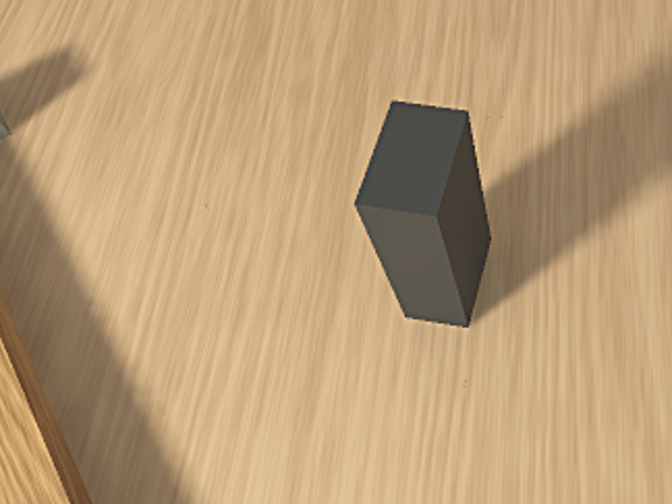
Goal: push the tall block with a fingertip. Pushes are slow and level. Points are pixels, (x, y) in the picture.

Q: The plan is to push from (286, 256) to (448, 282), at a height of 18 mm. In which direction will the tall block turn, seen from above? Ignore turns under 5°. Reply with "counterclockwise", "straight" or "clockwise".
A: counterclockwise
